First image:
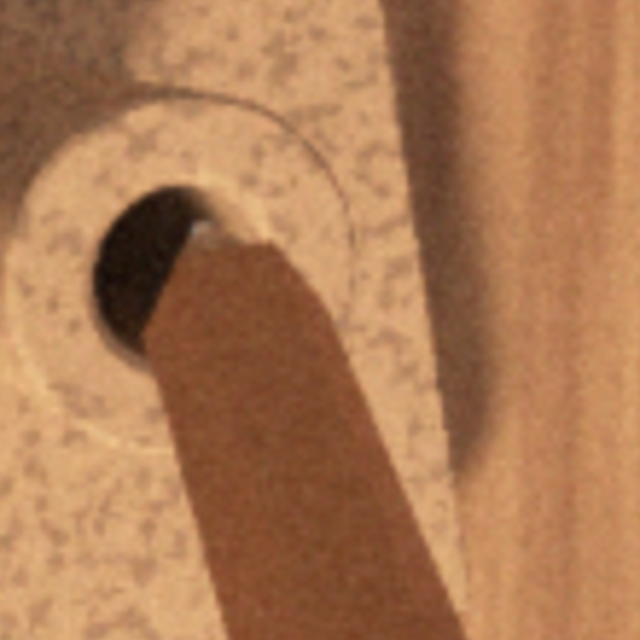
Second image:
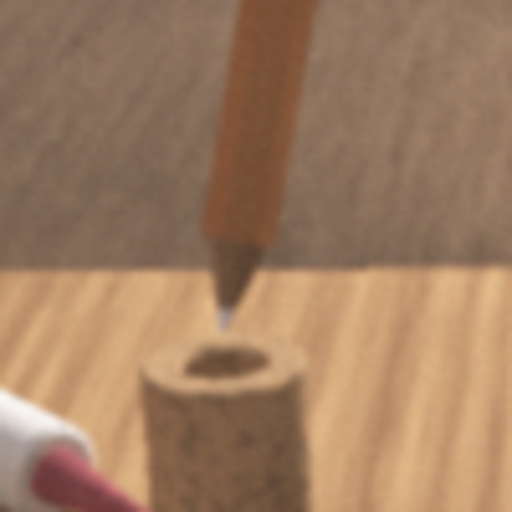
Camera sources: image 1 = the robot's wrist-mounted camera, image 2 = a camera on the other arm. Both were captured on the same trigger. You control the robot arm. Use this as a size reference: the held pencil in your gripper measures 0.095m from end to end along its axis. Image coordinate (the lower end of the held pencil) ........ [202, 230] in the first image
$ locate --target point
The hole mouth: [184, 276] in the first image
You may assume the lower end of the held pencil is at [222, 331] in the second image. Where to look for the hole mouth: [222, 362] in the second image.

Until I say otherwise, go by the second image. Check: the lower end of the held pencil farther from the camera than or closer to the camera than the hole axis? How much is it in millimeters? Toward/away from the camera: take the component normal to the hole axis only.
3 mm closer
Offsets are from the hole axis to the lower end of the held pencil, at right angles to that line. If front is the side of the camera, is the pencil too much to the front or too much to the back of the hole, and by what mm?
Too much to the front, 3 mm.
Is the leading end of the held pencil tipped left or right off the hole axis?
Left
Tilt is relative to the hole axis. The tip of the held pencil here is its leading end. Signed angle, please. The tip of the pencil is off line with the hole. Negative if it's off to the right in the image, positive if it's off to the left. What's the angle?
13°
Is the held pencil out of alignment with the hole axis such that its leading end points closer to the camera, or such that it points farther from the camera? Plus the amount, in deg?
15° closer
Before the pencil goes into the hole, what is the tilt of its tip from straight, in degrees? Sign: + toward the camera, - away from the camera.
+15°
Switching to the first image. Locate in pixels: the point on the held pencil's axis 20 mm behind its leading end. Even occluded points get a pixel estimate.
[270, 423]
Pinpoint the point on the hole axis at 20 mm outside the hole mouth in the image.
[340, 332]
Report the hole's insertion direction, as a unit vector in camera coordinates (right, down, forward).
[-0.14, -0.23, 0.96]
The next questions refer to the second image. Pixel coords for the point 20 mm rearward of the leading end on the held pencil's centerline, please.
[253, 145]
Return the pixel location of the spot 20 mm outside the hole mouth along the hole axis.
[210, 185]
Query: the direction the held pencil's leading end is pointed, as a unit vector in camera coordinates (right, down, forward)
[-0.18, 0.98, 0.09]
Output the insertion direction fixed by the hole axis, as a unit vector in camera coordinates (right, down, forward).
[0.01, 0.93, 0.37]
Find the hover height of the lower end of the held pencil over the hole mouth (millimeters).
5
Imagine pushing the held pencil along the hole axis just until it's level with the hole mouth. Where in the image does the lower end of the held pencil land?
[225, 371]
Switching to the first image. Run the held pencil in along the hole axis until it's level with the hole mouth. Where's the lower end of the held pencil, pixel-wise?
[170, 220]
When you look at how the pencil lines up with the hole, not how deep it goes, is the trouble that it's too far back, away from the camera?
No
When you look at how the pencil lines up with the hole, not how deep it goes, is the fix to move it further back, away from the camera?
Yes
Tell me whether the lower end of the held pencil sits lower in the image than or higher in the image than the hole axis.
Higher
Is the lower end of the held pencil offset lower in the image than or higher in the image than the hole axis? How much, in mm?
2 mm higher
